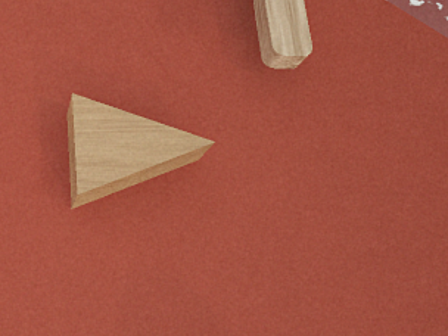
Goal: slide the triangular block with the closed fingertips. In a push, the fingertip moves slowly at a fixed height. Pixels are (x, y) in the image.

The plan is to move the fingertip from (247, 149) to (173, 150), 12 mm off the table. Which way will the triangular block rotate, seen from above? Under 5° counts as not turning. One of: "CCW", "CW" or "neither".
neither
